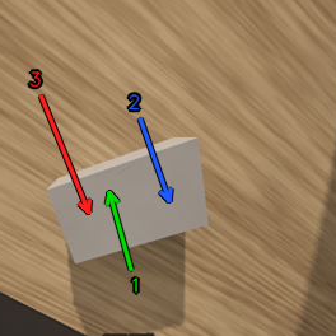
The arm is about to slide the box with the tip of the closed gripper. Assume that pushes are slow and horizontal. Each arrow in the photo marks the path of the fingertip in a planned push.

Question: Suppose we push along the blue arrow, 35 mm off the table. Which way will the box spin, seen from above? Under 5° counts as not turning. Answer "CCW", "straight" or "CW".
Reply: CW
